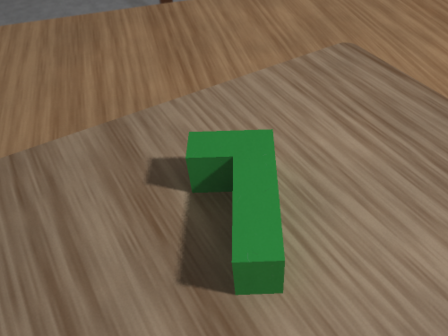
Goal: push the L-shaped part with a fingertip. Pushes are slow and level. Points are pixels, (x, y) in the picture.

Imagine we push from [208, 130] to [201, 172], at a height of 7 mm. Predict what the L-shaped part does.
It slides, and turns counterclockwise by about 15° (seen from above).
